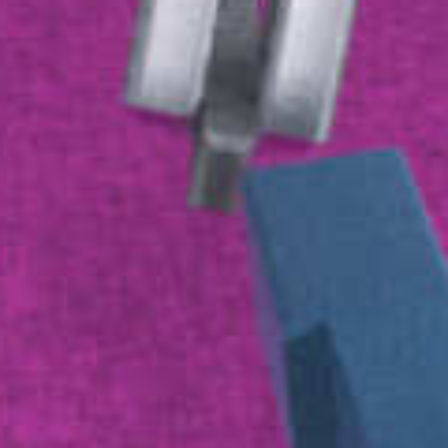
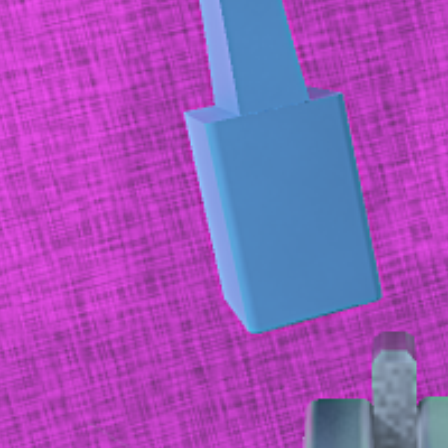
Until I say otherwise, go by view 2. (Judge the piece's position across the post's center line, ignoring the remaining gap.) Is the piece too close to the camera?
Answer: No.

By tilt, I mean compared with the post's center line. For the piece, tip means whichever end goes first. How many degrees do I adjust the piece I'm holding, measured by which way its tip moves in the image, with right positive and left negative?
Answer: -10°

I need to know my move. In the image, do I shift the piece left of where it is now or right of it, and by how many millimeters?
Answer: Right of it, 10.8 mm
